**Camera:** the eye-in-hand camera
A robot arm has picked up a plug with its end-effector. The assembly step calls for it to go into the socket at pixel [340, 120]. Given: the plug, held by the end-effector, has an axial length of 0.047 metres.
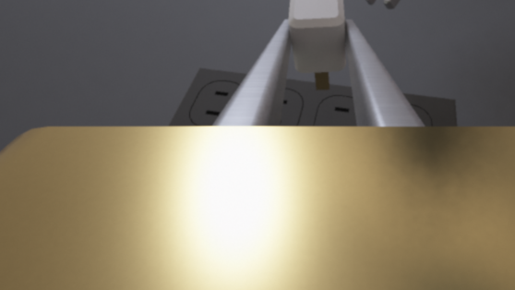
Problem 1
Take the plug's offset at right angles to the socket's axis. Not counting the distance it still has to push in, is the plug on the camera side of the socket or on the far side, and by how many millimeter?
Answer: On the far side, 10.1 mm.
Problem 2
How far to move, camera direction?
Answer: 10.1 mm toward the camera.
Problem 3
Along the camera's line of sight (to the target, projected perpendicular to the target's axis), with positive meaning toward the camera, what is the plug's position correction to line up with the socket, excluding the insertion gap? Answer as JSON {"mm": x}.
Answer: {"mm": 10.1}
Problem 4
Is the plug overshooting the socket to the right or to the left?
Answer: left
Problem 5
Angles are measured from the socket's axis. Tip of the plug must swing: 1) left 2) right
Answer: 1
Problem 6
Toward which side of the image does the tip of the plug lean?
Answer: Right
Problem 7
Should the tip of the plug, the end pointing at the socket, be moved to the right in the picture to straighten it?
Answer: No
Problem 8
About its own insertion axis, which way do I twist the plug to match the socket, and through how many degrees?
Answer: Clockwise, through 11 degrees.
